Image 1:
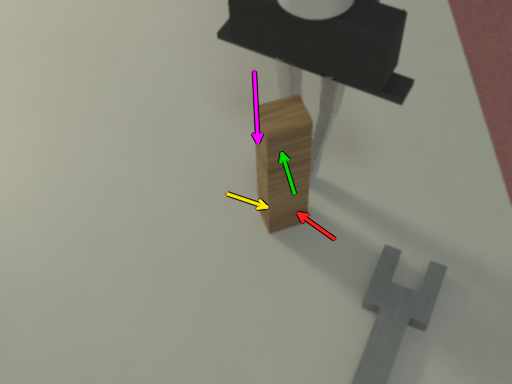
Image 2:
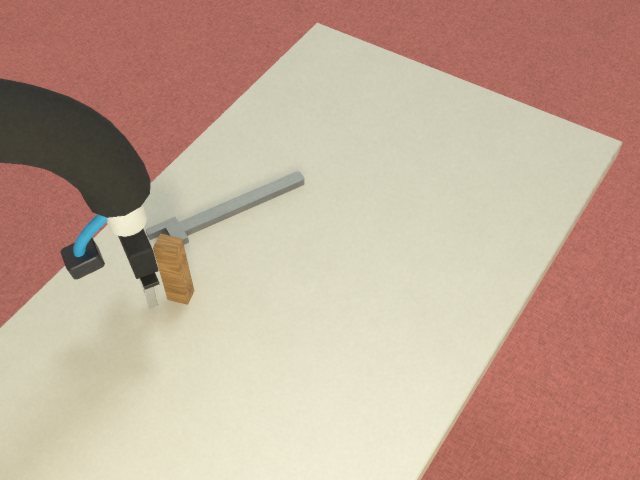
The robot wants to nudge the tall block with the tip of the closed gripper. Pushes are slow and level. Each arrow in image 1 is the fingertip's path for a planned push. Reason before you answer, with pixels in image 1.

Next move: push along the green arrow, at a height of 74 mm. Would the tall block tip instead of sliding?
Center of mass: (282, 169)
Path: (294, 193) to (282, 153)
The push is 74 mm up, and the edge of the base is 12 mm past the center of mass.
Tipping takes table friction over about 0.2, and most tables have more.
Answer: Yes.
